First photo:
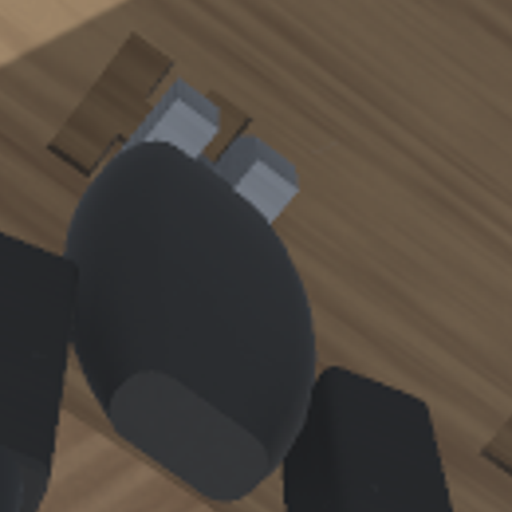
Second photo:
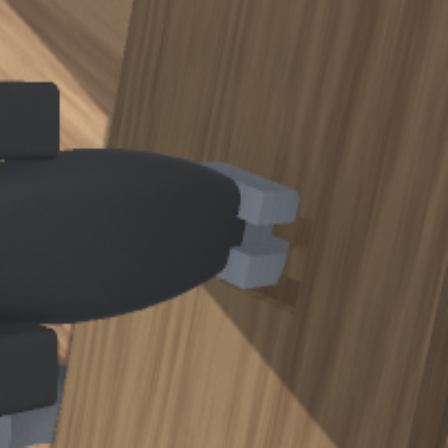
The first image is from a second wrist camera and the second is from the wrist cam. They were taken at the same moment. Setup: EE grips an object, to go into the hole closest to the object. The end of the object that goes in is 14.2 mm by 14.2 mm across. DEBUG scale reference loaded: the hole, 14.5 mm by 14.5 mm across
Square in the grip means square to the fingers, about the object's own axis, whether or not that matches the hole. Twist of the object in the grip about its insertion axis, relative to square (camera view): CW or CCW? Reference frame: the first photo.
CW

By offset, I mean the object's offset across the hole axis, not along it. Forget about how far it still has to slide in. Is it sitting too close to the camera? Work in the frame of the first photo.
No

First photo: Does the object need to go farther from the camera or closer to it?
Closer to the camera, by 2.7 mm.

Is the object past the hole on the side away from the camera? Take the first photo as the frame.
Yes

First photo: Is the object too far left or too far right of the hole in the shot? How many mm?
Right, 4.2 mm

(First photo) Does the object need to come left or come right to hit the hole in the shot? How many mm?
Left, 4.2 mm

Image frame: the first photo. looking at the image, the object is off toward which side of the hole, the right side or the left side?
the right side
